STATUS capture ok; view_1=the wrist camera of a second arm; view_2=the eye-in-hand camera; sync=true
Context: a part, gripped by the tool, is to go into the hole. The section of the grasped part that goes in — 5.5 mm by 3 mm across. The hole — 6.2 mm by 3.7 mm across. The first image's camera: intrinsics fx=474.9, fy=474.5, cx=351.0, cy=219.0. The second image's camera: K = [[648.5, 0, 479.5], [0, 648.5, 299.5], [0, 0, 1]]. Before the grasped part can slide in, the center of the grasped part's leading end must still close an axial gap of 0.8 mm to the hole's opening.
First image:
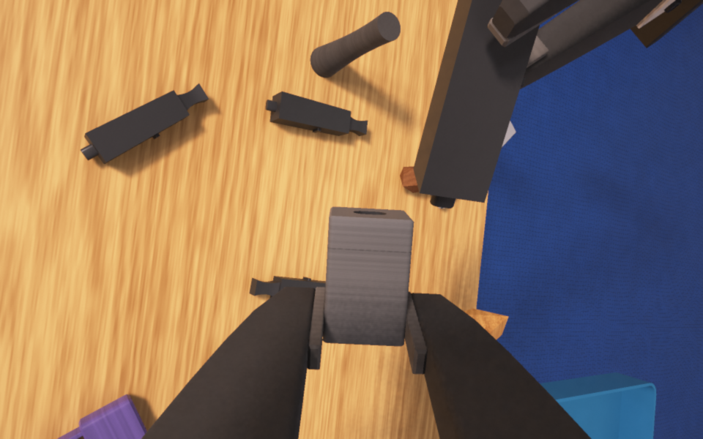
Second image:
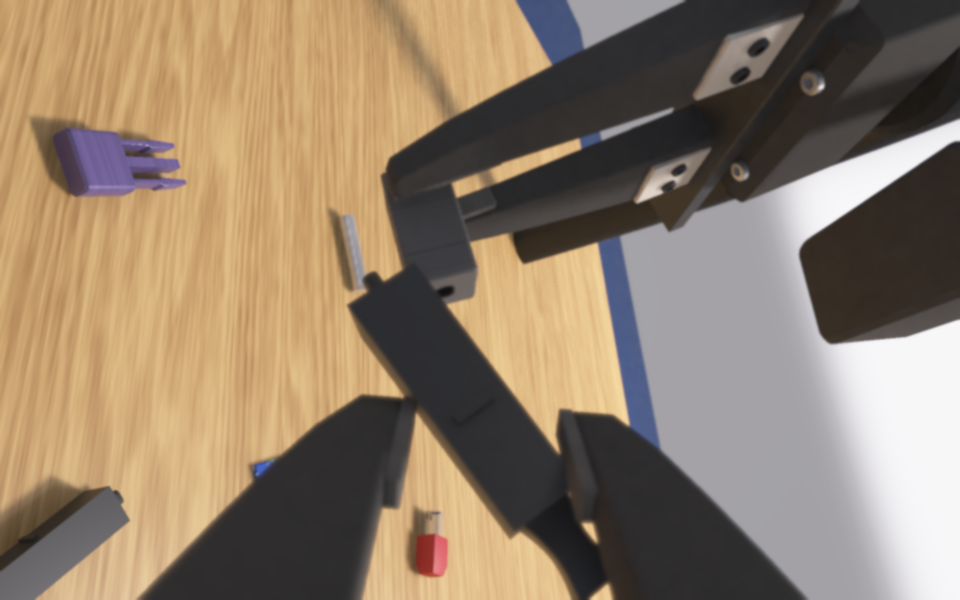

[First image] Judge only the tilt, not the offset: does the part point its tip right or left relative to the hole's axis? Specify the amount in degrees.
8 deg left
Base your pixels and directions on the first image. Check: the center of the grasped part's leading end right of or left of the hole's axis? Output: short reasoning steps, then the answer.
Tip at [441, 204], hole at [369, 212]
Gap along the axis ≈ 0.8 mm
Pushed straight in, it lands at [441, 208]
Its miss has a component of 70.4 px right
Scale that way ≈ 4.71 px/mm
Offset = 70.4 / 4.71 = 14.9 mm
Answer: right
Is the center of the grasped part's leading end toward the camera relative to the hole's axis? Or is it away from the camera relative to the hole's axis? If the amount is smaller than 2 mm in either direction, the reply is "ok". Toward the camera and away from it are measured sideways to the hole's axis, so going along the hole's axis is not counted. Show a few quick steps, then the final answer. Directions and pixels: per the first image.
The first image: tip at [441, 204], hole at [369, 212]
The second image: tip at [370, 280], hole at [444, 292]
Let g be the gap along the axis, d the offset away from the first image's camera, and s the offset to the right in the first image
s ≈ 14.9 mm
In the first image it looks 2.9 mm out along the axis: 0.99 g + 0.15 d - 0.01 s = 2.9
In the second image it looks -11.7 mm across the axis (right is positive): -0.97 d + 0.25 s = -11.7
Solving: g = 0.7 mm, d = 15.9 mm
Answer: away
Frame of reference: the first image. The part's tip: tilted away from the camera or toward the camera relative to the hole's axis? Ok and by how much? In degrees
19 deg away
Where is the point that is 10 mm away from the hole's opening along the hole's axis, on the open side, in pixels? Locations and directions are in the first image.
[373, 162]
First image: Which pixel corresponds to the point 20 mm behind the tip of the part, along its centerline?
[465, 120]
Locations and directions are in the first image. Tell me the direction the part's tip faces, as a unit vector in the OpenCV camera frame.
[-0.16, 0.86, 0.49]
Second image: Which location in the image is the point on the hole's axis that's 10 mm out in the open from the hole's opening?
[458, 338]
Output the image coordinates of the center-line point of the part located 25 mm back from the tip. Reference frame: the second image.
[455, 393]
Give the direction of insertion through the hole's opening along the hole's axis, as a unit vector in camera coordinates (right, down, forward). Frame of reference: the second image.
[-0.27, -0.91, 0.31]
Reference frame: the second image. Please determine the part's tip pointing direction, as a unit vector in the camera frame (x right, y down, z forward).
[-0.59, -0.73, 0.33]
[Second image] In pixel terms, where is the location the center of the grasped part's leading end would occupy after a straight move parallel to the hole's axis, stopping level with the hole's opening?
[369, 276]
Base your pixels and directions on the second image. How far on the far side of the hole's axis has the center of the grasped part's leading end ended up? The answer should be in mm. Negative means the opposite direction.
-17.7
